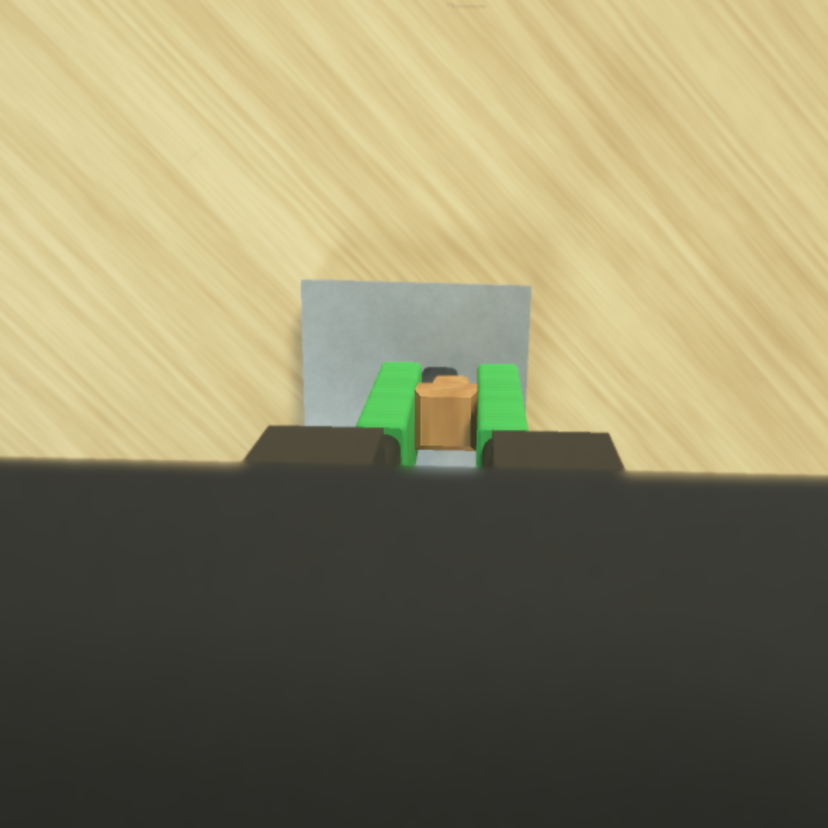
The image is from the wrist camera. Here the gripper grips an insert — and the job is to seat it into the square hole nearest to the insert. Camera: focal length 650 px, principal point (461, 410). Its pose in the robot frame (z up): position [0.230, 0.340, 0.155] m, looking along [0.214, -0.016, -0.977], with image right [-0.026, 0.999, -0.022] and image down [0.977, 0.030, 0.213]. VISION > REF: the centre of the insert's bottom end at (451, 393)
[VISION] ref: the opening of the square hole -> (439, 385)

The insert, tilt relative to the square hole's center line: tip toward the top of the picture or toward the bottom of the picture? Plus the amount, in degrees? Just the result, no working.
Down, 1 degree
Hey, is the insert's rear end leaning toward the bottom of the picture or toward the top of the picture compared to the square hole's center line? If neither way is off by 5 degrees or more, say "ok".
ok
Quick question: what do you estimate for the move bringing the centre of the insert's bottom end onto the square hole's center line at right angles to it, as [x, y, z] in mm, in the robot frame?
[1.2, -3.2, 0.0]
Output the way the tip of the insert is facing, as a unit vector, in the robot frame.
[0.02, 0.00, -1.00]
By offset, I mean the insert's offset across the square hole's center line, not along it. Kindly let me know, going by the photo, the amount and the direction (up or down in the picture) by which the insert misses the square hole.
Up, 1.1 mm
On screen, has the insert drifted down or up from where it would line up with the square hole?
Up
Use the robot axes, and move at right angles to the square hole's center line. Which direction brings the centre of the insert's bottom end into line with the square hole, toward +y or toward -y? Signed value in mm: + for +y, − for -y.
-3.2
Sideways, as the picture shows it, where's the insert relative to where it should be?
Too far right
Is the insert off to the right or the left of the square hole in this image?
The right
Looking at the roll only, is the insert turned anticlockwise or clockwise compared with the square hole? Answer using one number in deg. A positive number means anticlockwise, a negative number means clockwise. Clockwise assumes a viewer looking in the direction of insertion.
1
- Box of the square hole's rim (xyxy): [421, 366, 458, 403]
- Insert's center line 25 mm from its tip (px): (445, 419)
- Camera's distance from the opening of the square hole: 14.6 cm
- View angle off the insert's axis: 10 degrees
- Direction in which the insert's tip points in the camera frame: [0.02, -0.20, 0.98]
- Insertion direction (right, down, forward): [0.02, -0.21, 0.98]
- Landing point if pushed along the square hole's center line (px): (453, 380)
